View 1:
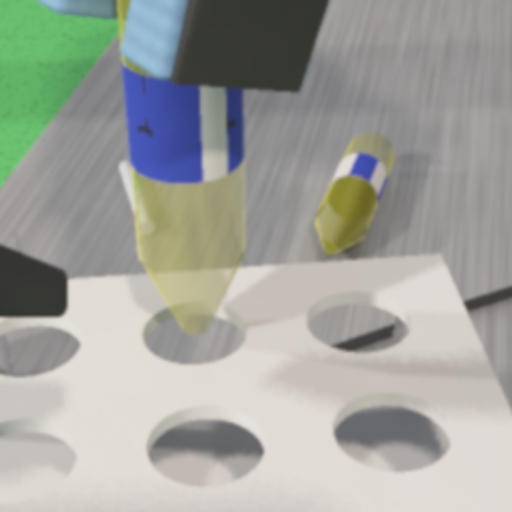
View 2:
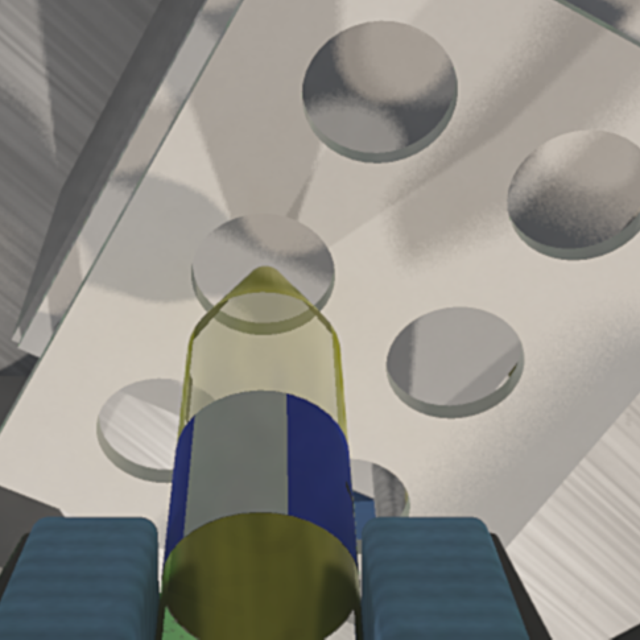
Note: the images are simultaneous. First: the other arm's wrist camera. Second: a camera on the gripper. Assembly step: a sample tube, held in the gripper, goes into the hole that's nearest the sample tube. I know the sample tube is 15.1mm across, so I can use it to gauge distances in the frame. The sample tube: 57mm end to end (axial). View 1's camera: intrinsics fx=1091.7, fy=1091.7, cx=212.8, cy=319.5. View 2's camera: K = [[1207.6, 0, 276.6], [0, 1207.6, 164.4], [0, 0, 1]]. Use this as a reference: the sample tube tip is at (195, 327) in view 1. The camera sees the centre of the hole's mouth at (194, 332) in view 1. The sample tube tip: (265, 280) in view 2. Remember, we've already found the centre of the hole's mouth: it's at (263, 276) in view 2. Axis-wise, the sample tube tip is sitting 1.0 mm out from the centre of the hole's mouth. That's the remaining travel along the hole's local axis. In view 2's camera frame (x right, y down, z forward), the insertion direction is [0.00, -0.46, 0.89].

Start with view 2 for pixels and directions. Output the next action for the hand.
It's lined up and straight, so slide it straight in.
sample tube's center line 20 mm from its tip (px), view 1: (189, 210)
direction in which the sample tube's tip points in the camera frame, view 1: [0.03, 0.81, 0.59]
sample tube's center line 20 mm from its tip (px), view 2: (263, 399)
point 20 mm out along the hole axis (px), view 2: (260, 392)
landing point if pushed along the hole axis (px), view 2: (265, 275)
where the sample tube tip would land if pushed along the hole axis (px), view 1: (195, 332)

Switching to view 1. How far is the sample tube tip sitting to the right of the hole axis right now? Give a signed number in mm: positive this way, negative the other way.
0.2
